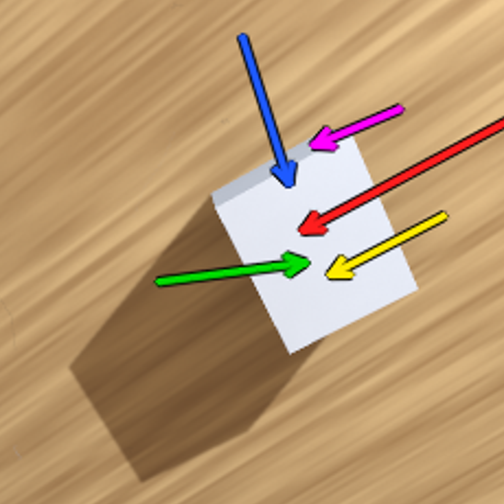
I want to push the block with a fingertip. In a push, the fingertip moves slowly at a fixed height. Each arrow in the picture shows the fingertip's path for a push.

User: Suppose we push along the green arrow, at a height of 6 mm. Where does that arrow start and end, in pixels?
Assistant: From [158, 281] to [304, 262]

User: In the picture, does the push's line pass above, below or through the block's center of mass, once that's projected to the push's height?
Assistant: Below it

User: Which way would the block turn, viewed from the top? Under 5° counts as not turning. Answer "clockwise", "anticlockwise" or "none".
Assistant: anticlockwise
